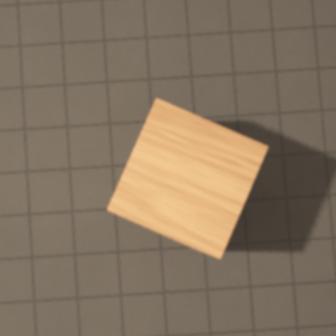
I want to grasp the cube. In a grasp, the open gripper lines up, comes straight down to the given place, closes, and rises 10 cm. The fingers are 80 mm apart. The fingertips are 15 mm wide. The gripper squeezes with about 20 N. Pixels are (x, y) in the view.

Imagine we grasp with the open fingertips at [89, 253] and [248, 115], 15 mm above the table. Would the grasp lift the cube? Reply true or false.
true
